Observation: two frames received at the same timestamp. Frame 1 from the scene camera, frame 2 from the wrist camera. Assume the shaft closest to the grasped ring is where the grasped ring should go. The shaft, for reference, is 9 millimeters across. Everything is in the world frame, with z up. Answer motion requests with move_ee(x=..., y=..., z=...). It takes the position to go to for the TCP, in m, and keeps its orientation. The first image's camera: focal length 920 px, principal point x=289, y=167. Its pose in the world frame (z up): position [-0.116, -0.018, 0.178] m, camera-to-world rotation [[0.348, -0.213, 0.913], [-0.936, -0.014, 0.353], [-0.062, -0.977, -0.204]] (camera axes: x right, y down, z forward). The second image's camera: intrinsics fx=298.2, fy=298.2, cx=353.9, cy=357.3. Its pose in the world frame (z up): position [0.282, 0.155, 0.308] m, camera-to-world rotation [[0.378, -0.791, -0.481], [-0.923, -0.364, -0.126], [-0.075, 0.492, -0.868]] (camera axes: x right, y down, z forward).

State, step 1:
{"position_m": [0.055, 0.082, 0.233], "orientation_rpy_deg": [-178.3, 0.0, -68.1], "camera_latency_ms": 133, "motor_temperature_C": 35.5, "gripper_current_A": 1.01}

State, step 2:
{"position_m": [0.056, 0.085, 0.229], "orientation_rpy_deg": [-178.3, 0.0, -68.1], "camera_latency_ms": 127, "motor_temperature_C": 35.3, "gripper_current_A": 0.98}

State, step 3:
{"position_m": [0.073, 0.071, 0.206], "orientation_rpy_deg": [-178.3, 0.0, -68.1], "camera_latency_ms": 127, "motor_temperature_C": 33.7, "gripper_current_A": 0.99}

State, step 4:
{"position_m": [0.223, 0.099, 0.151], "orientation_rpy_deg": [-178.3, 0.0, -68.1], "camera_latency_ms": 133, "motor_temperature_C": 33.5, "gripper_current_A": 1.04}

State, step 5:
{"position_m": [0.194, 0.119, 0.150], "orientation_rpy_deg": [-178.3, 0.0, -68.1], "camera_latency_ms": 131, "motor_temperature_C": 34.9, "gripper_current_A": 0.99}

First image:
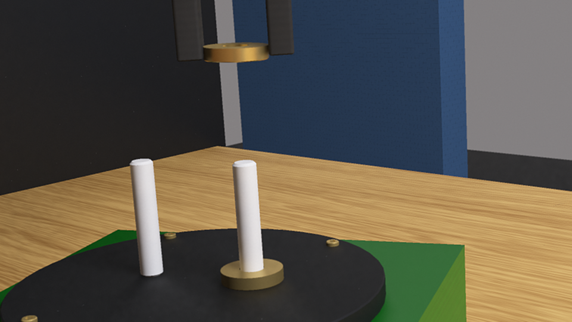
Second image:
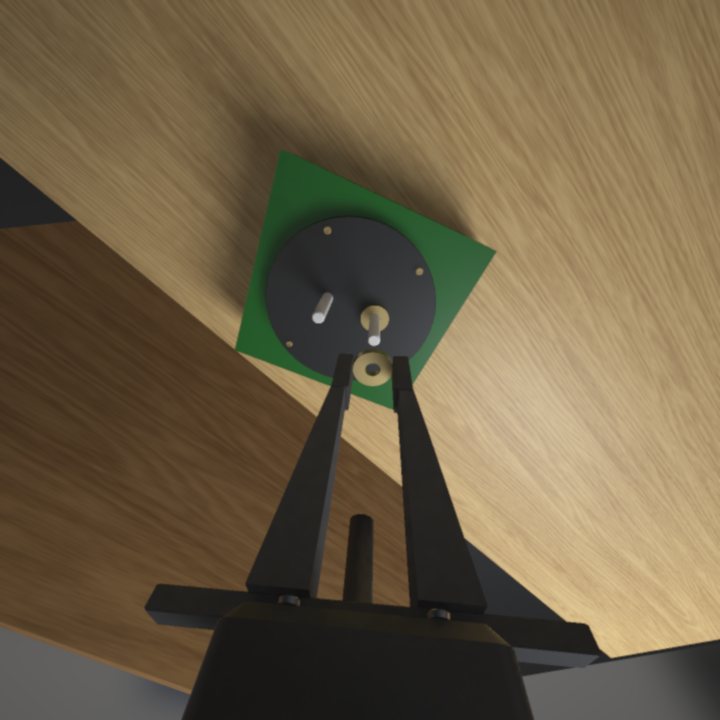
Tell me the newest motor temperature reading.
34.9 C

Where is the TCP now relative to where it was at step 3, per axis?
[0.121, 0.048, -0.056]

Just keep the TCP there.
move_ee(x=0.194, y=0.119, z=0.150)
